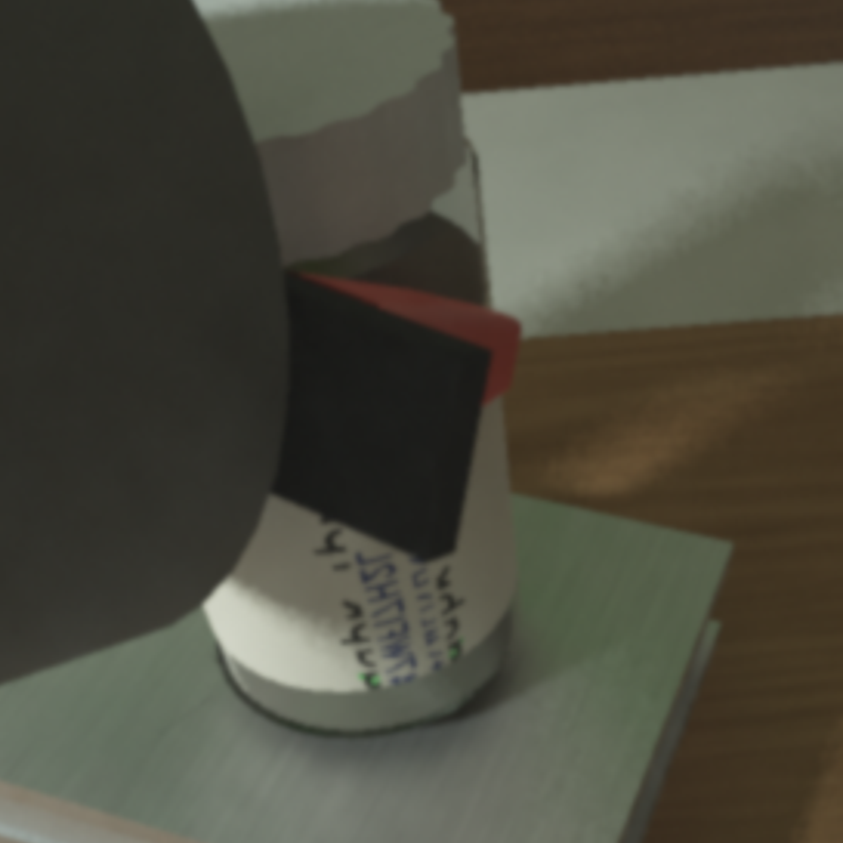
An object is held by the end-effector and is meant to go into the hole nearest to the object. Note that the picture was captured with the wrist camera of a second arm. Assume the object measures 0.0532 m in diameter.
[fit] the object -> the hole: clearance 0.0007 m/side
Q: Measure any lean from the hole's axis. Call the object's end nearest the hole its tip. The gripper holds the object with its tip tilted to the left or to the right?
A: The tip is tilted to the right.
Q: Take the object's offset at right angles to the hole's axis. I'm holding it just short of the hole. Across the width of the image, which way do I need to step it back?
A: To the left.
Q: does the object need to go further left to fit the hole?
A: yes
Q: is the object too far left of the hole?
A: no
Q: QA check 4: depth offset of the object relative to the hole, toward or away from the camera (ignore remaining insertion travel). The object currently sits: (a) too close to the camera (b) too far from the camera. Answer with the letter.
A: a
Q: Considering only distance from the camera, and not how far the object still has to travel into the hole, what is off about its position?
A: It is too close to the camera
